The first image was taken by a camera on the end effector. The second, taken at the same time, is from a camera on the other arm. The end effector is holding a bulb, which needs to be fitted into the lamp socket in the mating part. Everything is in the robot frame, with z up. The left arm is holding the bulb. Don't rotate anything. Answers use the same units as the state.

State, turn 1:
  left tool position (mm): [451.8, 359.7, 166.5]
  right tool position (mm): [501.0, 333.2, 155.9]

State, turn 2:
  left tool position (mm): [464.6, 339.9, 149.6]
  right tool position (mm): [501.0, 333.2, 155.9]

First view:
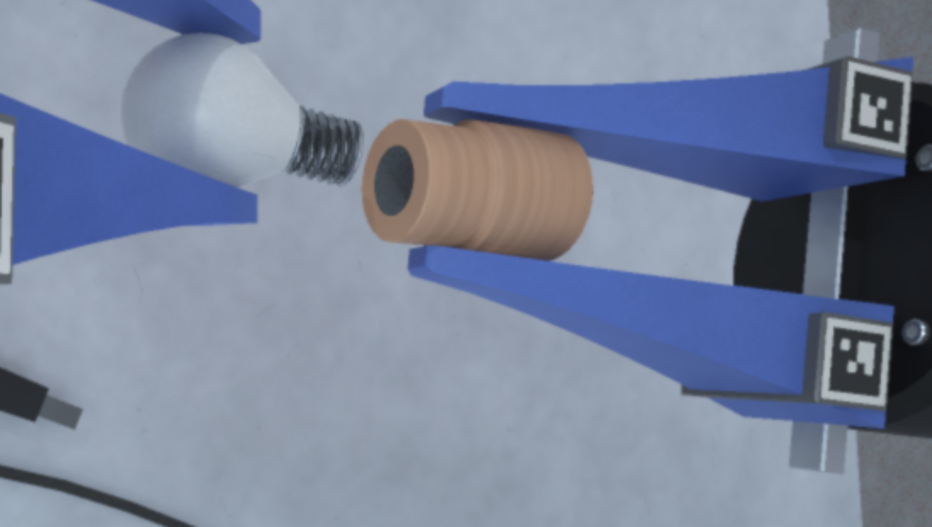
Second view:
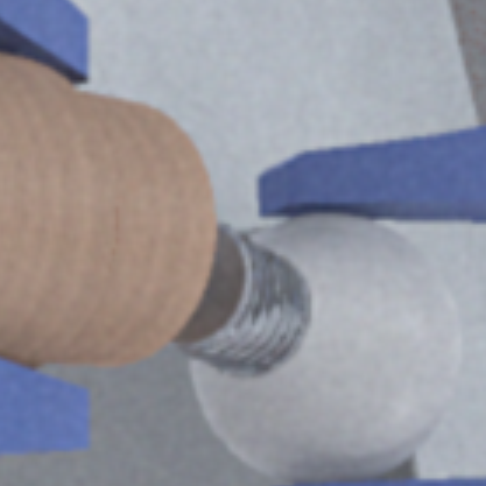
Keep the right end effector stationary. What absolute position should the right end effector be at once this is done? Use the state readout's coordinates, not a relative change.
[501.0, 333.2, 155.9]
